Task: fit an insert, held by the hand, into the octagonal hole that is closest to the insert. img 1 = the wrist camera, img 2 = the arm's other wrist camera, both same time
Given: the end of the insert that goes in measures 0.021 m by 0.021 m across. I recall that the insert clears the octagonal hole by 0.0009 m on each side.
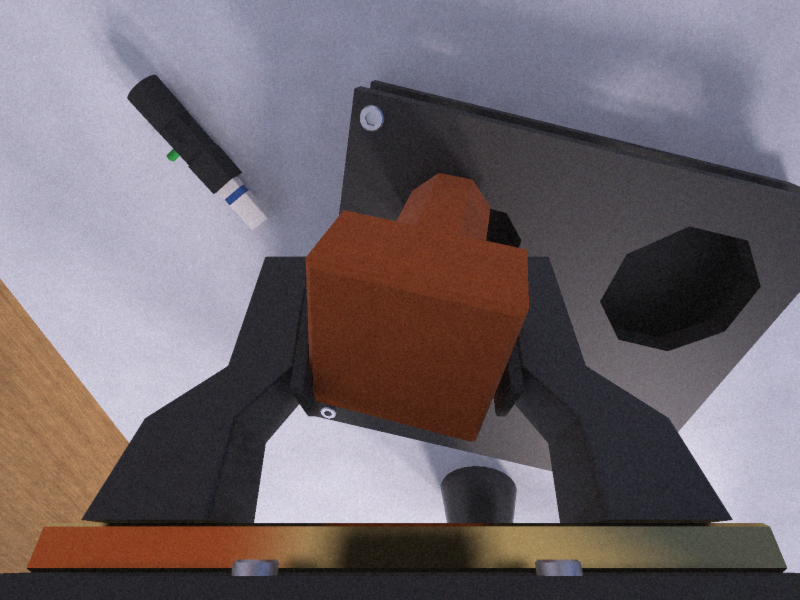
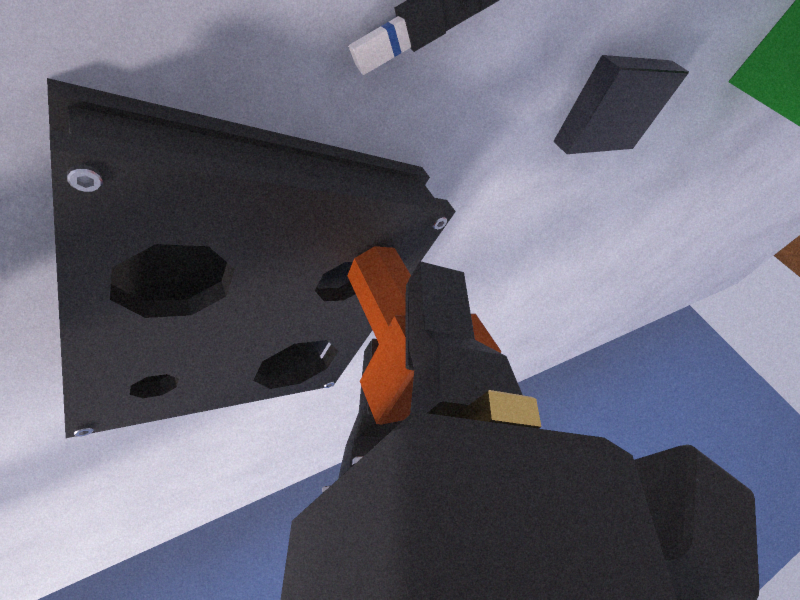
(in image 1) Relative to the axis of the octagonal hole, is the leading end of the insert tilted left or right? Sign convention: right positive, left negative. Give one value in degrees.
6
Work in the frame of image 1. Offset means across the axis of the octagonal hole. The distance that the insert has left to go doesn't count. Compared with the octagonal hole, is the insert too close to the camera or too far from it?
Too close
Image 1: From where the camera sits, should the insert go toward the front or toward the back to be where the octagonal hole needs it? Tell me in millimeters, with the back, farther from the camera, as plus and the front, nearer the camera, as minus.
+10.9 mm
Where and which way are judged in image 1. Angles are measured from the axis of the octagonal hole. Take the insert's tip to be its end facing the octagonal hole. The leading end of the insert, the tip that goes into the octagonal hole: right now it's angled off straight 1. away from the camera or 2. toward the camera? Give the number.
2
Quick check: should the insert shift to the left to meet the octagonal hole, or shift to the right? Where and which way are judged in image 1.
It should shift to the right.
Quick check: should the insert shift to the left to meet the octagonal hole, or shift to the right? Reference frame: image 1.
It should shift to the right.
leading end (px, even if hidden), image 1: (448, 212)
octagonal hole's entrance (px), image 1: (477, 246)
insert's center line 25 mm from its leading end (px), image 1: (433, 259)
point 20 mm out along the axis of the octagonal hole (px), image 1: (479, 279)
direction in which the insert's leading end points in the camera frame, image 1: [0.21, -0.59, 0.78]
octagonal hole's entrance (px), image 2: (344, 282)
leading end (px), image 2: (374, 266)
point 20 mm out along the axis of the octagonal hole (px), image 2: (364, 321)
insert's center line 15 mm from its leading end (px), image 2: (388, 293)
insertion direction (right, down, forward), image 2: [-0.44, -0.76, 0.47]
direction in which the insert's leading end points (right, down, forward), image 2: [-0.40, -0.71, 0.59]
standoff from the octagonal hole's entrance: 1.4 mm
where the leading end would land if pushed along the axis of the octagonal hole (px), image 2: (372, 264)
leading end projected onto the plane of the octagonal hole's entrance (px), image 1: (448, 210)
